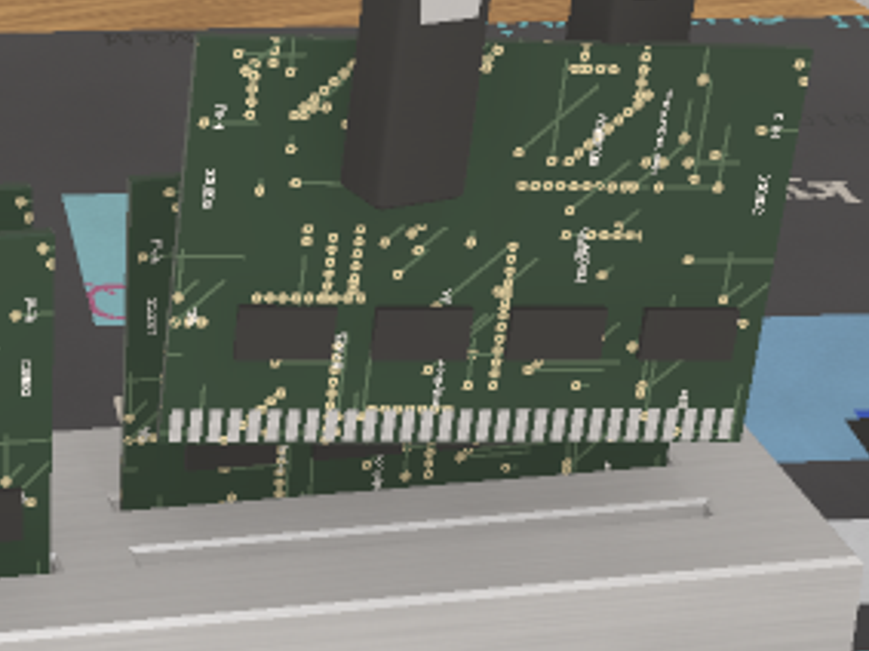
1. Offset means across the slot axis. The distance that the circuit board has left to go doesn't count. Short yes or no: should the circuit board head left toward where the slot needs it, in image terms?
Yes
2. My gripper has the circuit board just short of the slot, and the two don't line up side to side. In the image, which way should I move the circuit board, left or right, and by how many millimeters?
Left, 1.6 mm
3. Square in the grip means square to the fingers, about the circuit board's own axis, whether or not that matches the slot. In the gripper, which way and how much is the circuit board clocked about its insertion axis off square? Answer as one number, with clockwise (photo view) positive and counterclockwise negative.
20.5°
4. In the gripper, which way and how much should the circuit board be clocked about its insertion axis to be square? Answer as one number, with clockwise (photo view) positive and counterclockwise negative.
-20.5°
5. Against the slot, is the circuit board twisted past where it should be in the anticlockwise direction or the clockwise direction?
clockwise
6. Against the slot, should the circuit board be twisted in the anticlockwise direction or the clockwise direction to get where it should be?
anticlockwise
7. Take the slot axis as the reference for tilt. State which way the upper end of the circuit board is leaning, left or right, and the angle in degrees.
Right, 3.3 degrees
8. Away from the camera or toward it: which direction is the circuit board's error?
Toward the camera.
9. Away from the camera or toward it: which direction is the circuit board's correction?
Away from the camera.
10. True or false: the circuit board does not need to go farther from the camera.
False
